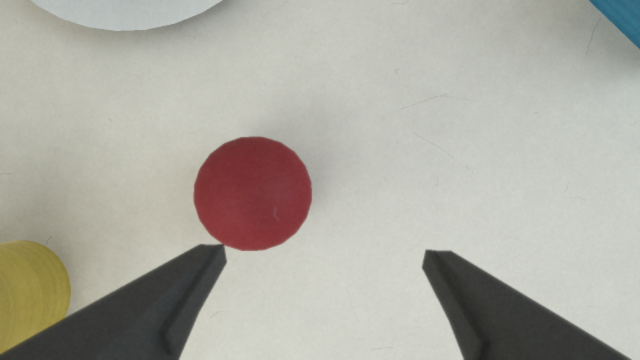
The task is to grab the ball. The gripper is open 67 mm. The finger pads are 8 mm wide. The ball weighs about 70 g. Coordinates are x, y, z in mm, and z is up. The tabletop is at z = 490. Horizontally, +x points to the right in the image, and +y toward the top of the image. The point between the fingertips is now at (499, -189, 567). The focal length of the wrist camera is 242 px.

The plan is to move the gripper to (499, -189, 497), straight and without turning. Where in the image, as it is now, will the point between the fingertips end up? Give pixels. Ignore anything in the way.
(324, 226)

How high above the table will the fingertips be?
7 mm

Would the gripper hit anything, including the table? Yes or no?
Yes
